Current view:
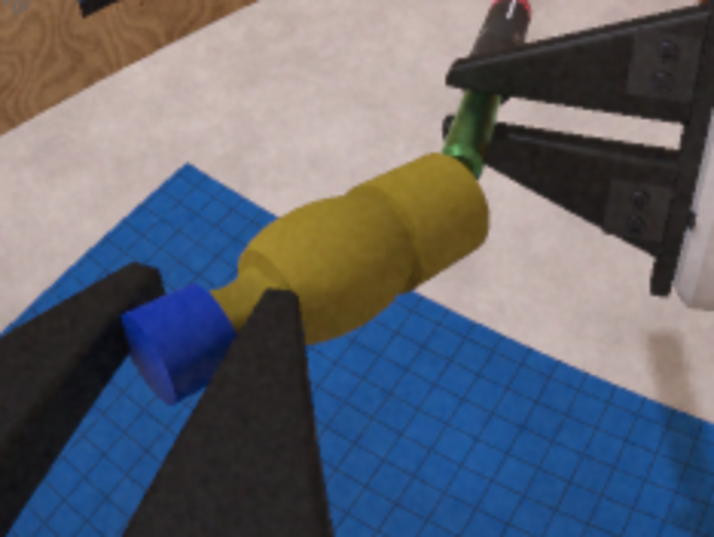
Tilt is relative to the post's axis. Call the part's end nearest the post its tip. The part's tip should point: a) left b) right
a
